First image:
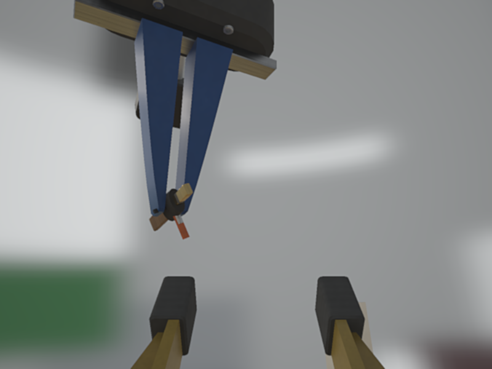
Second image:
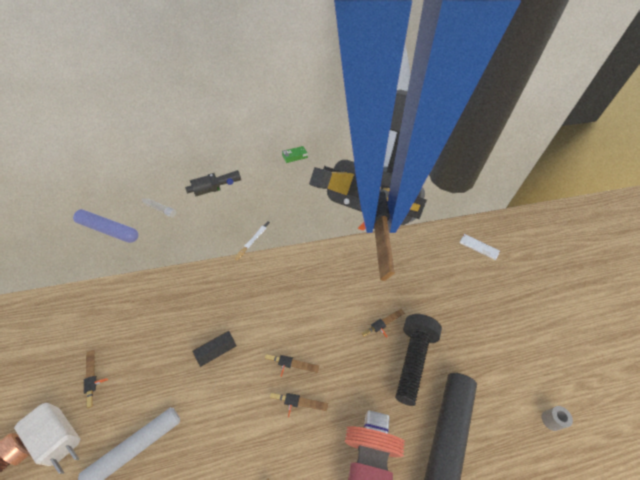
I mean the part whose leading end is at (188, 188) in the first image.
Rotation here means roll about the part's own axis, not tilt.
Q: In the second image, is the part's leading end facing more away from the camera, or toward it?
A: Away
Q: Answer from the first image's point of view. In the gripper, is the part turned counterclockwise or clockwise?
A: Counterclockwise
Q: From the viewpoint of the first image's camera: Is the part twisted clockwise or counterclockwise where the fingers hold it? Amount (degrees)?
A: Counterclockwise, 27°
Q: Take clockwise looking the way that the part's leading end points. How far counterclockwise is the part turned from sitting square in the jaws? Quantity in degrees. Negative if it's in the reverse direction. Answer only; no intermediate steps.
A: -27
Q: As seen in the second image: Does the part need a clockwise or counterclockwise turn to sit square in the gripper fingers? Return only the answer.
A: Counterclockwise
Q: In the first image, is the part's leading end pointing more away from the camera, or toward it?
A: Toward
